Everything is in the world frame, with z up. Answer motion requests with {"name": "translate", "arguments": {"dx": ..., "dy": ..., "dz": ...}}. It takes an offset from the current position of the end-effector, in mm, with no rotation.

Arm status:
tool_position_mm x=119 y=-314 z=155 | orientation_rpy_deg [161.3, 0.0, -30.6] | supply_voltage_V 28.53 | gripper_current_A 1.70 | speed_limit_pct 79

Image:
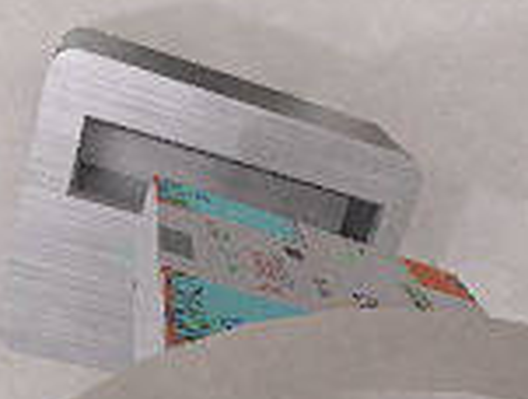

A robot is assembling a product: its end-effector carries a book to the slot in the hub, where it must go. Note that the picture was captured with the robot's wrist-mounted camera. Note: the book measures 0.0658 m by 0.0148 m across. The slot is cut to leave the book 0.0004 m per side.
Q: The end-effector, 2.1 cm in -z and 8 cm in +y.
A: {"name": "translate", "arguments": {"dx": 0, "dy": 80, "dz": -21}}
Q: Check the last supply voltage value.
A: 28.53 V
